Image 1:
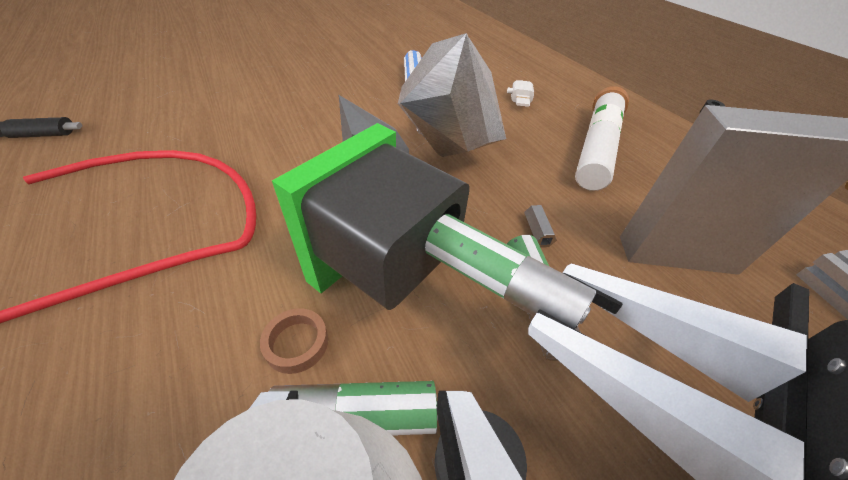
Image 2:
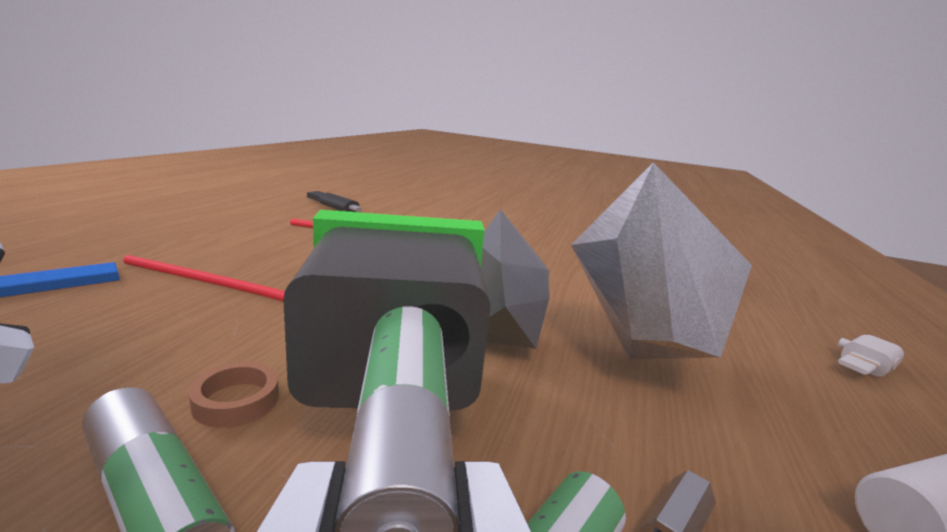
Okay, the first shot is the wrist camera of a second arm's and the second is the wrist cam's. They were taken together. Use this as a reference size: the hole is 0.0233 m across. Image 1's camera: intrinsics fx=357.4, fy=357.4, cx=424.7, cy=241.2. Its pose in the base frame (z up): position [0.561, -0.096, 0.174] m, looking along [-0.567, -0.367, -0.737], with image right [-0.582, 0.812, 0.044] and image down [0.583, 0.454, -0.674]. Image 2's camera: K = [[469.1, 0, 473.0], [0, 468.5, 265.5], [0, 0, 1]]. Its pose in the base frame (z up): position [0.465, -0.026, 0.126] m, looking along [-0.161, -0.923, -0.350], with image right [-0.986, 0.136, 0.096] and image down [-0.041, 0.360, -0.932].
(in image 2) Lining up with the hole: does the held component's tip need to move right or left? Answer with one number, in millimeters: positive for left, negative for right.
-7.4
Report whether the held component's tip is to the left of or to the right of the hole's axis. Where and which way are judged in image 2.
Left
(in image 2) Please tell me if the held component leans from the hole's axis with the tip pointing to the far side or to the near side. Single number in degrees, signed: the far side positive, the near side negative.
1
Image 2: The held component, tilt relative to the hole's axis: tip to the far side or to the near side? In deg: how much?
1° to the far side
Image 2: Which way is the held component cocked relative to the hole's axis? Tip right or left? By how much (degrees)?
1° left
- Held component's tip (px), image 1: (438, 234)
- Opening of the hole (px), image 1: (446, 225)
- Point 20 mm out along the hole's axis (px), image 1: (481, 245)
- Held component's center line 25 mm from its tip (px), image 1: (484, 259)
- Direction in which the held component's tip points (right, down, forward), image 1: [-0.79, -0.46, 0.40]
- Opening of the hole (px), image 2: (432, 337)
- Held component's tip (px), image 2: (407, 337)
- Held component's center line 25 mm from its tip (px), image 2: (405, 383)
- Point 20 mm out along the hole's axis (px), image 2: (432, 374)
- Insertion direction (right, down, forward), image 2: [-0.09, -0.36, 0.93]
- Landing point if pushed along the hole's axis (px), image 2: (407, 336)
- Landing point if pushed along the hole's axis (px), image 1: (437, 233)
